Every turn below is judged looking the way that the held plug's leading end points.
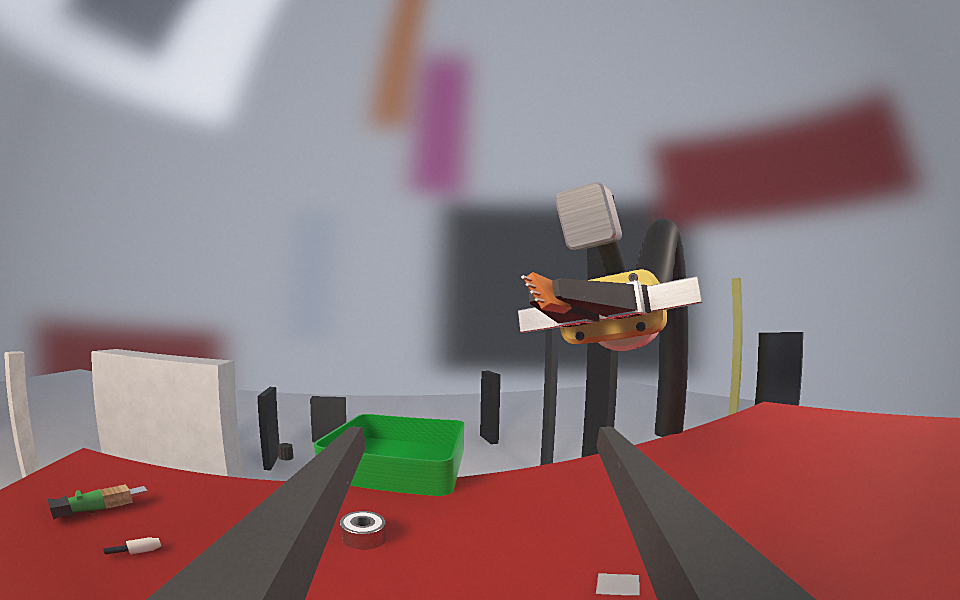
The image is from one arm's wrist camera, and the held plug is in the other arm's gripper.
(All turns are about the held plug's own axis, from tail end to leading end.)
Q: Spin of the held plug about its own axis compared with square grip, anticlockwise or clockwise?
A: clockwise

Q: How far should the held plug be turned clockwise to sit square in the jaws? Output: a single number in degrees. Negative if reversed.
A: -24.1
